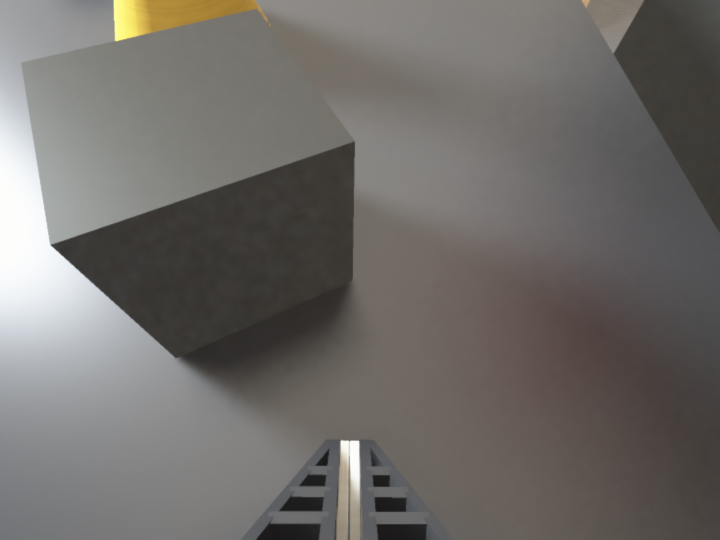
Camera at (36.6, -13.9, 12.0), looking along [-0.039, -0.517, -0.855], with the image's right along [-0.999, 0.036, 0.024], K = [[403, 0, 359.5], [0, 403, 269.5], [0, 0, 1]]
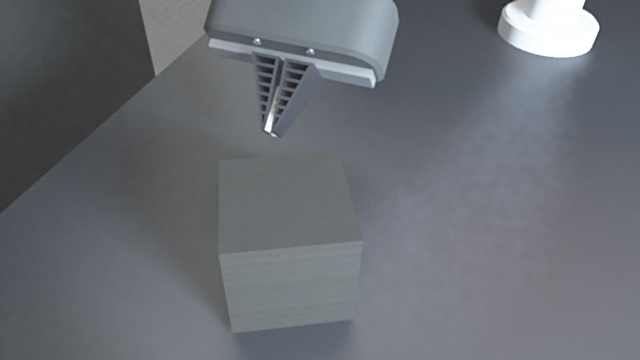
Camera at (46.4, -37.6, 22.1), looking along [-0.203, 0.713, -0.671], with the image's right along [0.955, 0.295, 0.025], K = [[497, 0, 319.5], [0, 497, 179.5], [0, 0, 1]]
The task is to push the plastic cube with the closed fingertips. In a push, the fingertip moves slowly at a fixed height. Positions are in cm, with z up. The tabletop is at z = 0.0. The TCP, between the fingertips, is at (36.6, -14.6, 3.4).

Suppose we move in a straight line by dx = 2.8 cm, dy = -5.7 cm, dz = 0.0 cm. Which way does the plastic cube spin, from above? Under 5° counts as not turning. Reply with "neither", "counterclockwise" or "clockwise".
neither

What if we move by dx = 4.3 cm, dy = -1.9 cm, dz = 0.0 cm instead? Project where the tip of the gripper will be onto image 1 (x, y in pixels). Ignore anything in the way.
(143, 381)

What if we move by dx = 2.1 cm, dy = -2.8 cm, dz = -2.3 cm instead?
(271, 368)
